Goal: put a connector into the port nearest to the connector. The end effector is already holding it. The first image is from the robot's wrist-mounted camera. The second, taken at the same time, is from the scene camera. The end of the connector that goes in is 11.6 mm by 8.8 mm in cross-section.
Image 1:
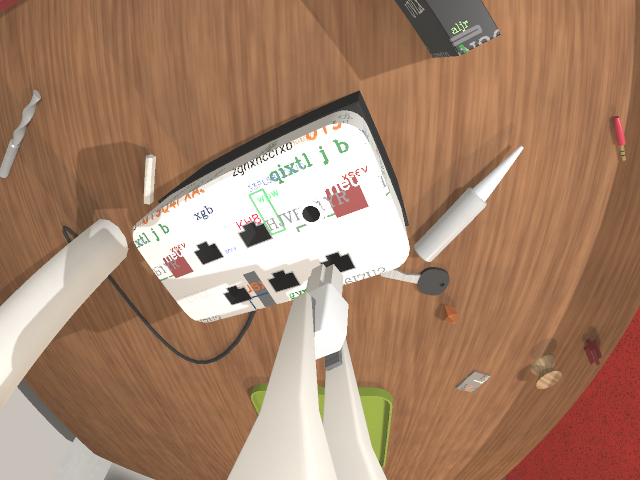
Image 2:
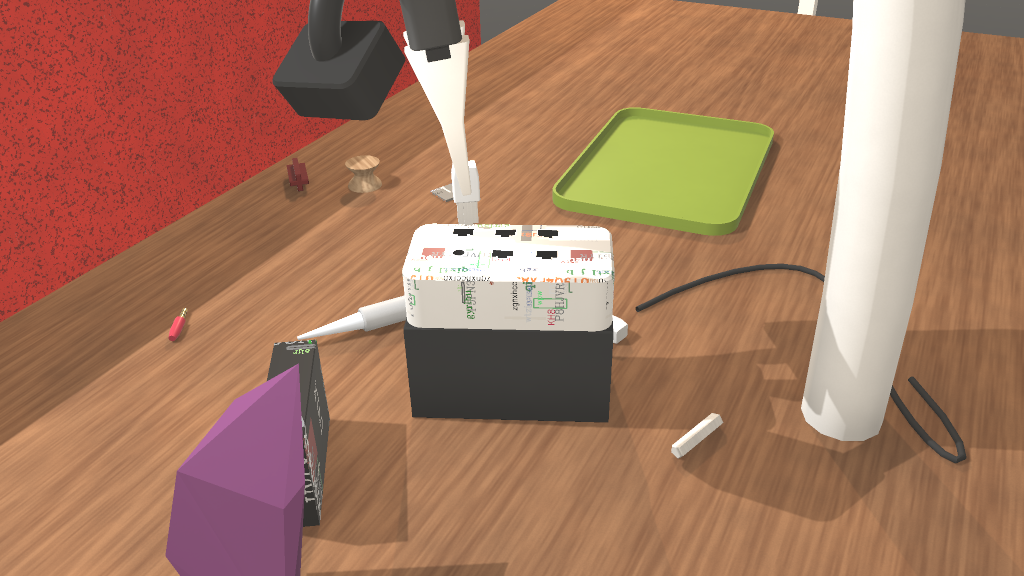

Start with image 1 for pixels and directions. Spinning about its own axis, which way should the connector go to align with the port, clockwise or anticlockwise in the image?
It should go clockwise.
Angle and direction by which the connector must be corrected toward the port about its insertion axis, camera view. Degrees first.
10° clockwise
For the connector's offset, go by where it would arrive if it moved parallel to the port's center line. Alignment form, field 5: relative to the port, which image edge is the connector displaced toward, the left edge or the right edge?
Left edge
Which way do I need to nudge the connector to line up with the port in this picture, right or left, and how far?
Right, 3.8 mm
